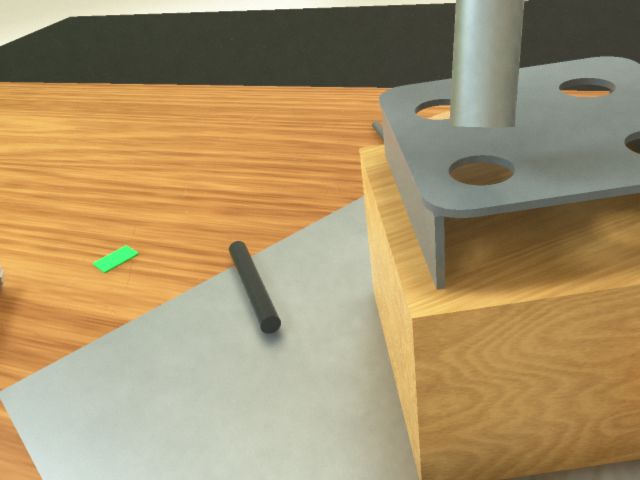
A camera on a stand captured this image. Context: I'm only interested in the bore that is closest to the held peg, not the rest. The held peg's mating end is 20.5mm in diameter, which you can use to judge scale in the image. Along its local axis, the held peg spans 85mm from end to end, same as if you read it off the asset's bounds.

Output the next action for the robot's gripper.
Tilt the held peg's back end 3° left and 22° to the near side, pivoting on its tip. Then push it straight in.
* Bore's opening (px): (481, 169)
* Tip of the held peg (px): (481, 126)
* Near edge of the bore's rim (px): (481, 185)
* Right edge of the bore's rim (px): (515, 169)
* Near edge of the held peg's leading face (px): (482, 127)
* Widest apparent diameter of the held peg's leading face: 65 px
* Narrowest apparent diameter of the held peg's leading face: 2 px
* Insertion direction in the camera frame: [0.12, 0.83, 0.55]
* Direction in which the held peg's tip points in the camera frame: [-0.01, 0.97, 0.22]
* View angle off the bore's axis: 62°
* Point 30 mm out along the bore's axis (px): (482, 83)
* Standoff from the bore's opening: 16 mm
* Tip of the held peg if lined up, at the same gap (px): (482, 126)
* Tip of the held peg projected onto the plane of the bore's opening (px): (480, 169)
